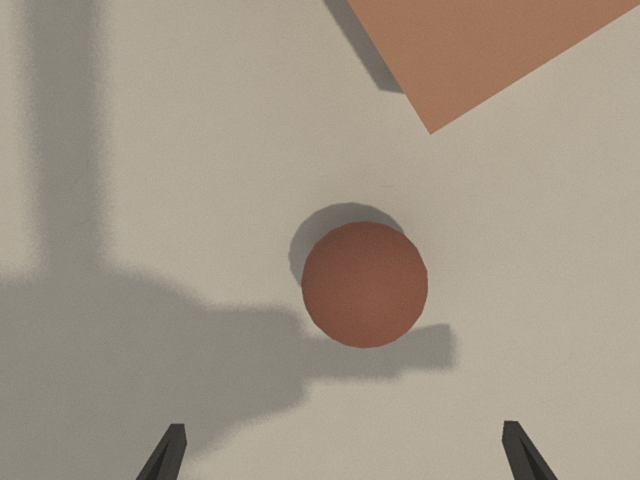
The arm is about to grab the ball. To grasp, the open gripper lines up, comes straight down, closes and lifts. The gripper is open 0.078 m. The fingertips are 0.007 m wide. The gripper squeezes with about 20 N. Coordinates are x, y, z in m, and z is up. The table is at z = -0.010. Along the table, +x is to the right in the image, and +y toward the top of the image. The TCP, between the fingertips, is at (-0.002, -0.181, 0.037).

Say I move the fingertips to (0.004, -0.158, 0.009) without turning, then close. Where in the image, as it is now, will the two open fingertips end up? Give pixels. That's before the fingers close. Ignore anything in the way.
(220, 298) and (507, 293)

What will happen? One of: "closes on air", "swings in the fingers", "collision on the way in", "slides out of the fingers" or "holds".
holds

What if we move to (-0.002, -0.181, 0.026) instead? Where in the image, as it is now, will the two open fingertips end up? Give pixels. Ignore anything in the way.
(194, 403) and (492, 400)

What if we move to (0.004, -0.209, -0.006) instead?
(241, 406) and (478, 403)

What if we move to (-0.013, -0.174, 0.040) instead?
(136, 418) and (462, 415)
